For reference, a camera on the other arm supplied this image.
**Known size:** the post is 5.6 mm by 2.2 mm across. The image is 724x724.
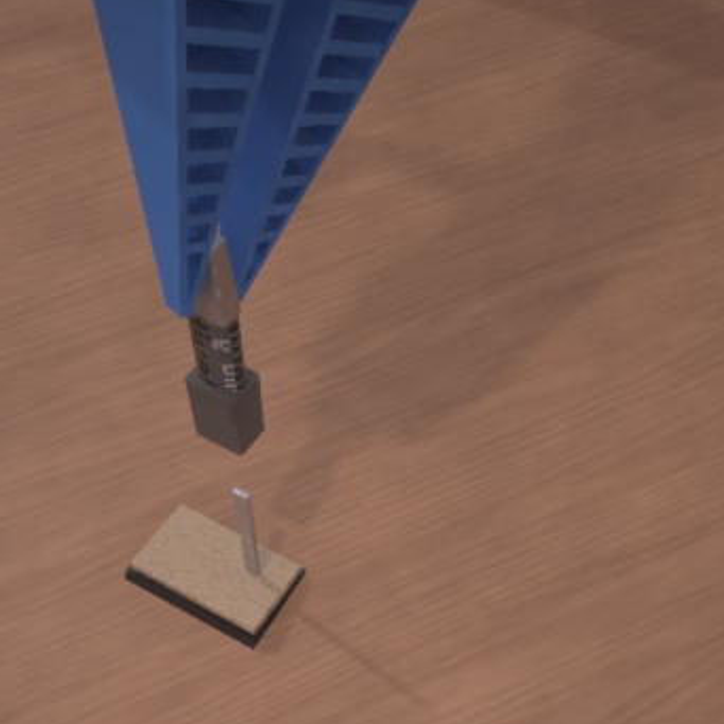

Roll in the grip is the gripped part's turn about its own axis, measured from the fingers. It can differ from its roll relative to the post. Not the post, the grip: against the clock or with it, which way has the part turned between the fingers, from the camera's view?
against

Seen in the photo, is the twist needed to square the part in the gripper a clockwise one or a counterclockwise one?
It's a clockwise twist.
